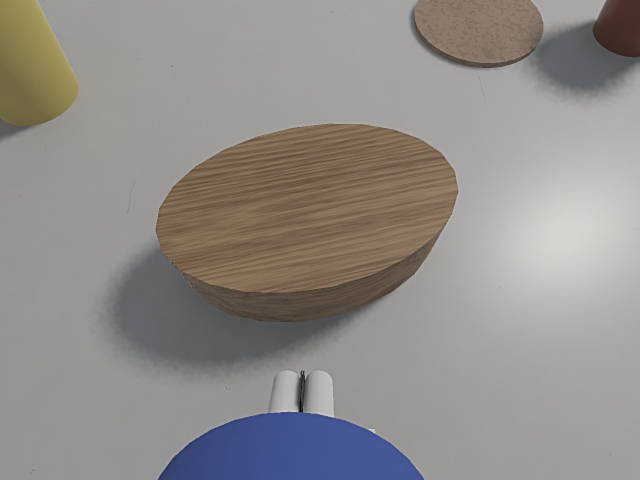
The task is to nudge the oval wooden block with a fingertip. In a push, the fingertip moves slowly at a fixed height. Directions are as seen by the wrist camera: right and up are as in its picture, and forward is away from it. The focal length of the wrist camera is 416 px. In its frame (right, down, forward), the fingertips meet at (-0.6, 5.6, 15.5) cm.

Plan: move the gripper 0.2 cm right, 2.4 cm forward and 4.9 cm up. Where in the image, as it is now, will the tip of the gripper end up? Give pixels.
(309, 256)

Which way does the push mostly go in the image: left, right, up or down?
up

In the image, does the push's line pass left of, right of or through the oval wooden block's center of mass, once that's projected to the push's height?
Through it

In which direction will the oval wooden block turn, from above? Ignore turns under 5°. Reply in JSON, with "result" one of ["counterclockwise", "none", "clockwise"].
{"result": "none"}

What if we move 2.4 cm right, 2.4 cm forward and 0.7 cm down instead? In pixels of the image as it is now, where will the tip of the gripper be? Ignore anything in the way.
(360, 385)

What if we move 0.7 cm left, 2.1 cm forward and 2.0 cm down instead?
(287, 418)

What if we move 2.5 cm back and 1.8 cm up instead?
(299, 359)
